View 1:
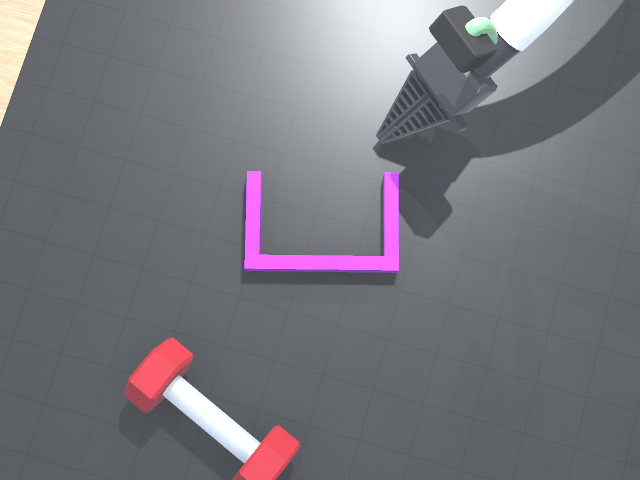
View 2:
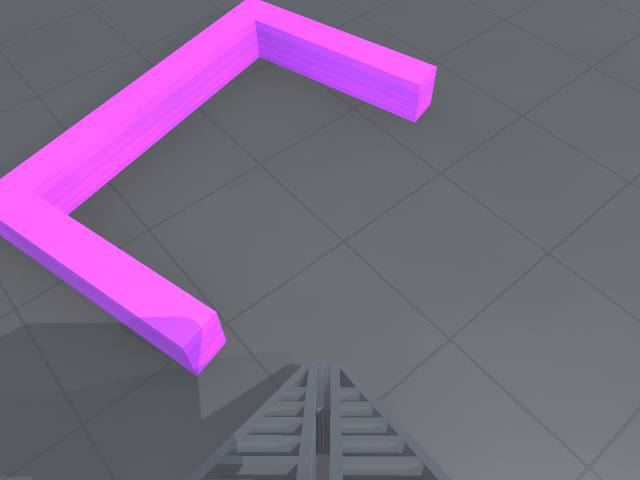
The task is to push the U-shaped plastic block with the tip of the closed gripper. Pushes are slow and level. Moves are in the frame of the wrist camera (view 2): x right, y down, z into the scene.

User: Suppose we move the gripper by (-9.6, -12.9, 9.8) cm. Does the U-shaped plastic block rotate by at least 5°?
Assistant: Yes.

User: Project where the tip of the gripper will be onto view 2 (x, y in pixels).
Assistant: (112, 46)

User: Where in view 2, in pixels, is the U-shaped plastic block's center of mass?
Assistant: (198, 130)
